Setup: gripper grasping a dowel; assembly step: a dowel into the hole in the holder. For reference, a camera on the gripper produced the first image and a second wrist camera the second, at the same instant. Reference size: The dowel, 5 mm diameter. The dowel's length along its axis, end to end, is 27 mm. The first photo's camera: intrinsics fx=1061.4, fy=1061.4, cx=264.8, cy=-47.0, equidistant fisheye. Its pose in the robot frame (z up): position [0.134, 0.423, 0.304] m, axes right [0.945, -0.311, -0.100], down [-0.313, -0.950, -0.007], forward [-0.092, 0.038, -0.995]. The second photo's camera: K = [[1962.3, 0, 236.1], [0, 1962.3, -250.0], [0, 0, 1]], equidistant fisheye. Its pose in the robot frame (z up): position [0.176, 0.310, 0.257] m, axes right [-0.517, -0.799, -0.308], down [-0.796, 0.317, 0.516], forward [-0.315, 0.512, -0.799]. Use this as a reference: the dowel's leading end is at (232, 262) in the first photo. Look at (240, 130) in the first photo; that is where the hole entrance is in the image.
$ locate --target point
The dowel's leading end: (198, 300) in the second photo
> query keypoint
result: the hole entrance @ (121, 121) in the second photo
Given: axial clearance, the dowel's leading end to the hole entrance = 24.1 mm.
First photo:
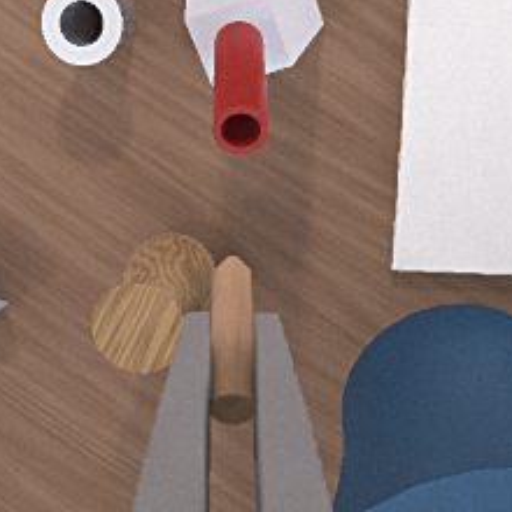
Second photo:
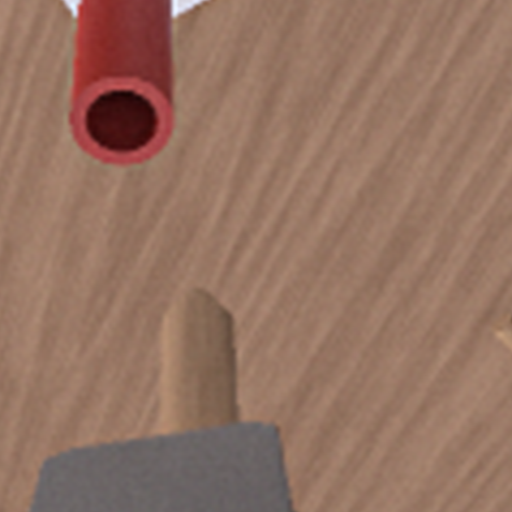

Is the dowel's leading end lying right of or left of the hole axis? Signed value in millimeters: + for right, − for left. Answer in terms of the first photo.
-1.4

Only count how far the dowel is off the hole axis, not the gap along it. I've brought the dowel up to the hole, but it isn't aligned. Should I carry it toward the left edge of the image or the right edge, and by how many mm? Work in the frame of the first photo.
The right edge, 1.4 mm

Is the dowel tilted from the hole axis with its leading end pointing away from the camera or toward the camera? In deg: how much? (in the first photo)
away, 0.8°

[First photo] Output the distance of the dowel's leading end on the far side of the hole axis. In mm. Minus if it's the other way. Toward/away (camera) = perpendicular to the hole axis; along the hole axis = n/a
5.5

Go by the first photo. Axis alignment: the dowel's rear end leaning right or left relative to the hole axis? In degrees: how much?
left, 0.5°
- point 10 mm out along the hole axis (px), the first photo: (241, 168)
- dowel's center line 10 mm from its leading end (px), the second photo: (199, 391)
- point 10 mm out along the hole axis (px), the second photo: (119, 189)
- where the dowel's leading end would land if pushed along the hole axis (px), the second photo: (192, 123)
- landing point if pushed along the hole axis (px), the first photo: (231, 162)
